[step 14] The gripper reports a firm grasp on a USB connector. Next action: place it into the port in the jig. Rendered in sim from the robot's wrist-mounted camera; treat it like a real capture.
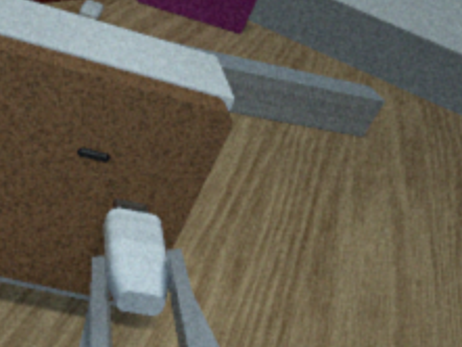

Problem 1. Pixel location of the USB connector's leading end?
(129, 205)

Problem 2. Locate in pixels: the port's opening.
(93, 155)

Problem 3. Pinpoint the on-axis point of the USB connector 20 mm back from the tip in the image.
(136, 261)

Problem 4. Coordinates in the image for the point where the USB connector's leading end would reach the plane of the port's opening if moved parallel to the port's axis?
(125, 163)

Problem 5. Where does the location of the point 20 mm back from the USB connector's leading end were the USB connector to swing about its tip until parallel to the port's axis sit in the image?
(136, 261)

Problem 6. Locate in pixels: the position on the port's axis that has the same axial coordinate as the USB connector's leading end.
(95, 196)

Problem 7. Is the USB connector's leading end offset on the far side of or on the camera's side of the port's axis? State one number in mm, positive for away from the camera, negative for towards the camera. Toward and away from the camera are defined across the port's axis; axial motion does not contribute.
3

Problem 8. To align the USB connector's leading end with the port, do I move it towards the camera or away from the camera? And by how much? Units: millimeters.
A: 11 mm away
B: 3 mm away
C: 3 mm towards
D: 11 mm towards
C

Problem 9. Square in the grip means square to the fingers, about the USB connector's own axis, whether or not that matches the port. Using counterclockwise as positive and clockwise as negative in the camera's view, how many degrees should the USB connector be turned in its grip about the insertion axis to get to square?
+20°

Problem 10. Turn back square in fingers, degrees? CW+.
-20°

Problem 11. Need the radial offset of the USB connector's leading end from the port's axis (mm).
8
